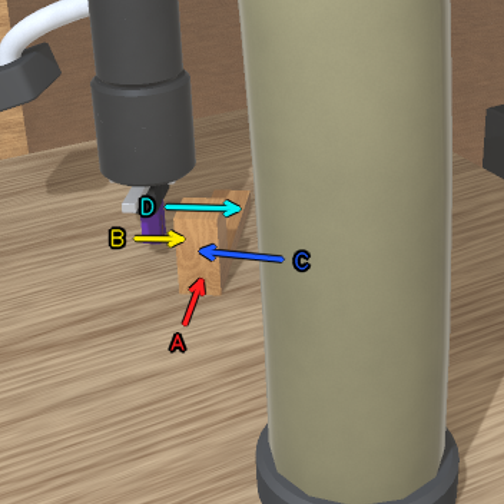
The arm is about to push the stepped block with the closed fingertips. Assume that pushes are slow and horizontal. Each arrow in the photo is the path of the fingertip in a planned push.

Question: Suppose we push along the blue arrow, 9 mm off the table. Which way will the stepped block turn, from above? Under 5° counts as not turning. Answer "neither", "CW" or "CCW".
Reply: CW
